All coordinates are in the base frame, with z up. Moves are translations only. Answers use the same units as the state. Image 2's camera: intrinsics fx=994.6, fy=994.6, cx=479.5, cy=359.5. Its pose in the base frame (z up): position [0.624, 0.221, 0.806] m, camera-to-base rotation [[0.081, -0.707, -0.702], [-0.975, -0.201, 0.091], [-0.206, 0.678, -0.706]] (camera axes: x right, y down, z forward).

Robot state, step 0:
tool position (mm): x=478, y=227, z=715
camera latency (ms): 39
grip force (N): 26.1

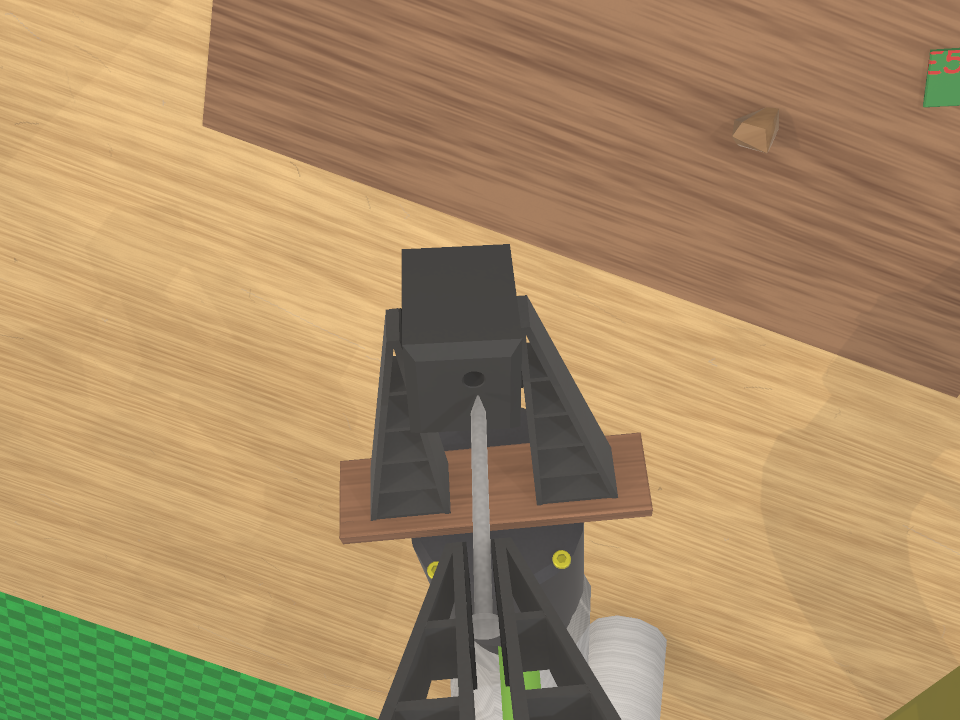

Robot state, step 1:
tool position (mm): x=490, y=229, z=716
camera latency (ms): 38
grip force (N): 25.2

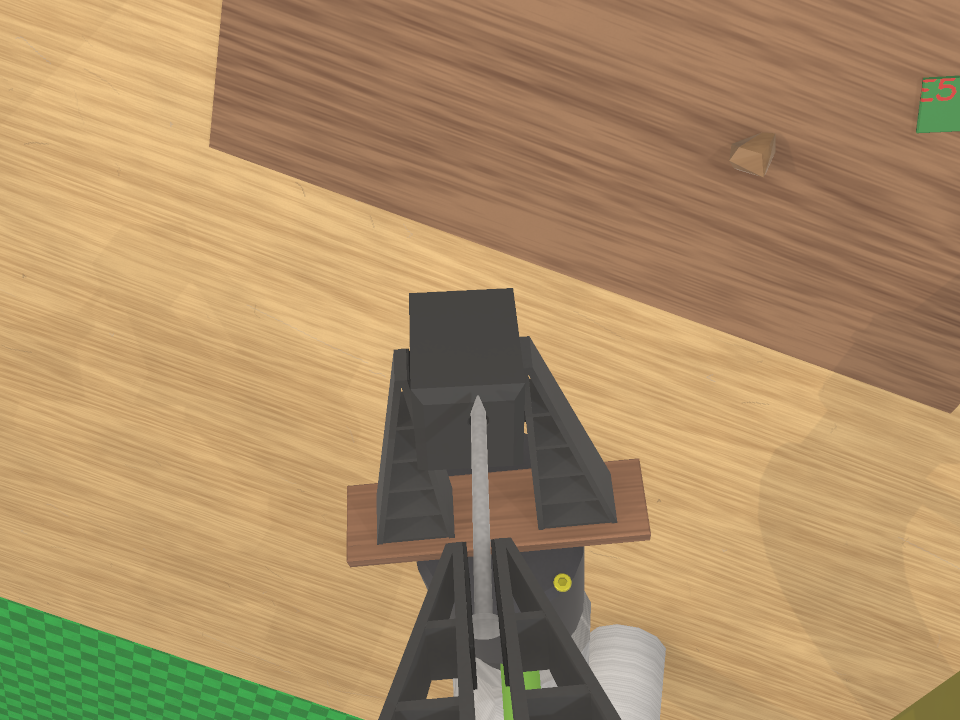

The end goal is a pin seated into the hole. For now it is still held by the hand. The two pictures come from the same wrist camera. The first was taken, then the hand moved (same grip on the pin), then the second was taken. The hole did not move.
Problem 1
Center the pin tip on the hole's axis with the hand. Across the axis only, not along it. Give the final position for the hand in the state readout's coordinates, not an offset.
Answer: x=482, y=228, z=716

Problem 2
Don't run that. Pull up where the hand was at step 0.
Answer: x=478, y=227, z=715
